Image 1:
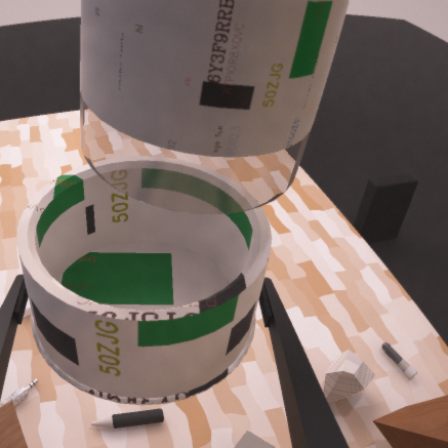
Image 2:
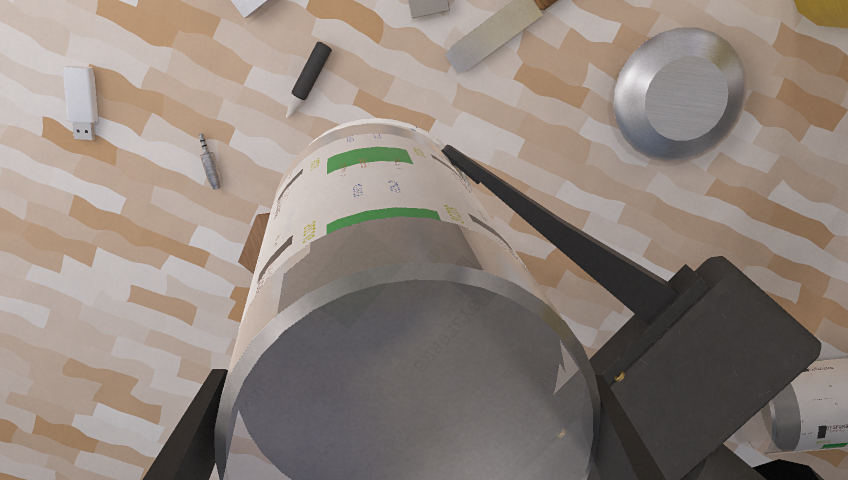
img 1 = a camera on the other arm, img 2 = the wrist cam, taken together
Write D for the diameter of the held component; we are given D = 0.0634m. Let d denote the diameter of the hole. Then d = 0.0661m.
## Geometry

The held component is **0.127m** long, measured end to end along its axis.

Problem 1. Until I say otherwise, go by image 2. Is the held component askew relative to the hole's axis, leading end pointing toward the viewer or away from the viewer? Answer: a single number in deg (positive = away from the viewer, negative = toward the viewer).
1
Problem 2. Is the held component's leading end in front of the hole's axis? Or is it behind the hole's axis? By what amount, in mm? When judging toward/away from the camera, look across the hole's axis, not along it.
16.1 mm in front
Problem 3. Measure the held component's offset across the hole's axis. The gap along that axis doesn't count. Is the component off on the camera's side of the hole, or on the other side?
the camera's side
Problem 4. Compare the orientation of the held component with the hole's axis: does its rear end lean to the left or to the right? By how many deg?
6 degrees right
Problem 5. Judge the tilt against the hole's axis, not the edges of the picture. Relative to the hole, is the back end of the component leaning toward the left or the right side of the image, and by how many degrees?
Toward the right side, 6 degrees
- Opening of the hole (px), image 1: (144, 221)
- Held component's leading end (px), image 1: (189, 145)
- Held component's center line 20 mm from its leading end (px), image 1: (199, 85)
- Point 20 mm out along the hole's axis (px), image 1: (145, 165)
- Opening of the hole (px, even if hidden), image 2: (373, 245)
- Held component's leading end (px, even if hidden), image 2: (371, 219)
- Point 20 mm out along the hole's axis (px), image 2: (371, 265)
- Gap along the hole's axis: 20.7 mm
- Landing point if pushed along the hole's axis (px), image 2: (374, 202)
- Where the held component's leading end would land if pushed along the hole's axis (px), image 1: (185, 202)
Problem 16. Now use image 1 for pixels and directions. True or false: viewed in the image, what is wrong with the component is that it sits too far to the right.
True
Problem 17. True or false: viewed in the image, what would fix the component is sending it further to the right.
False
